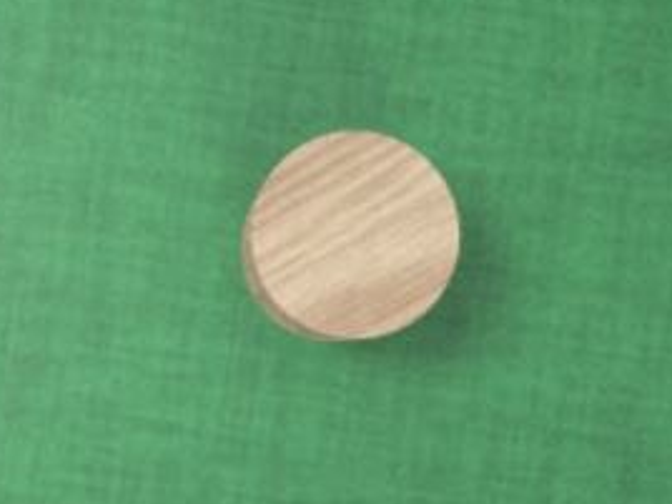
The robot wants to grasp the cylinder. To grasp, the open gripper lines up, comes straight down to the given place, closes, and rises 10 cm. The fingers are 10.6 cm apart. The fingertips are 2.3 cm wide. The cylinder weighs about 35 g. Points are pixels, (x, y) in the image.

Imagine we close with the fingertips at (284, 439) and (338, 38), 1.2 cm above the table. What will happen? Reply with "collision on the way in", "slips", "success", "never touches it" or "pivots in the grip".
success
